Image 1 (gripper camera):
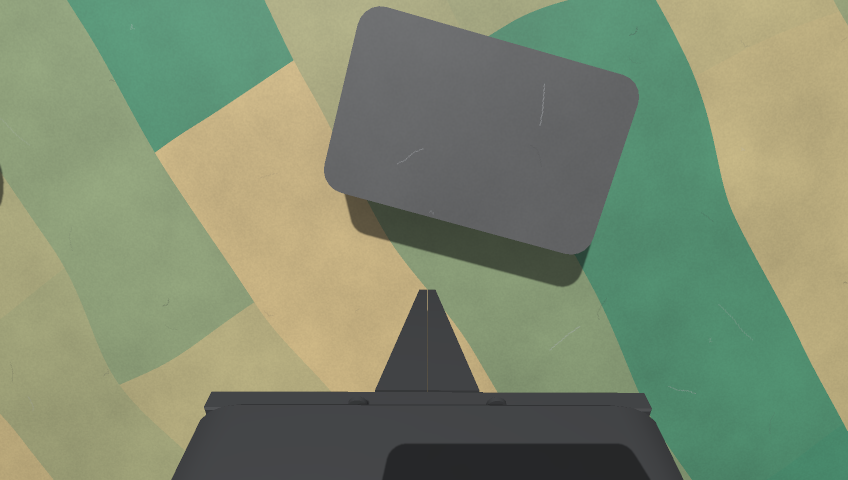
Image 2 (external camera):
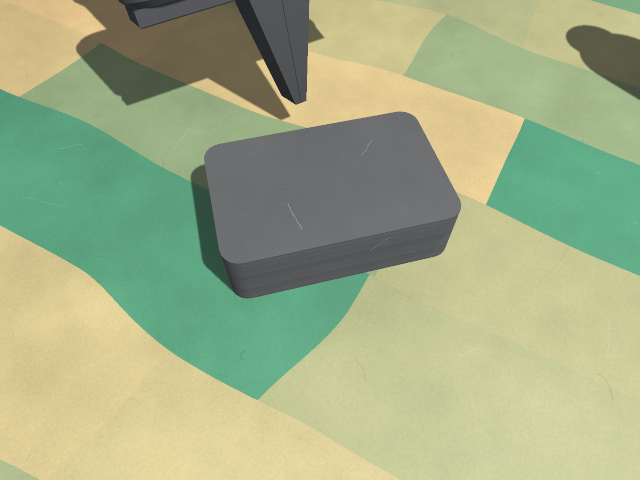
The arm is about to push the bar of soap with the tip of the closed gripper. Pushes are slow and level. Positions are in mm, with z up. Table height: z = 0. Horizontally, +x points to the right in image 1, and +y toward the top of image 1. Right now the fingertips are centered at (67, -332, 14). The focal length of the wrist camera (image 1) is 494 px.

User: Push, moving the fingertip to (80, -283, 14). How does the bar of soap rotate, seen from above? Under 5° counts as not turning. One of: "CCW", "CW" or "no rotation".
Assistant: no rotation

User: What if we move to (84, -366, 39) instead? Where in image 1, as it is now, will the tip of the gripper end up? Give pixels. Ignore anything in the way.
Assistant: (481, 437)

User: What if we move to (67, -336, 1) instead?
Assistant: (427, 307)

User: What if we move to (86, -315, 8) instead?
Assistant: (480, 255)

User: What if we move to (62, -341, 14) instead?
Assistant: (412, 331)

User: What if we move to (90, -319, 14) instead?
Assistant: (493, 270)

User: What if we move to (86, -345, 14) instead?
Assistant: (480, 343)
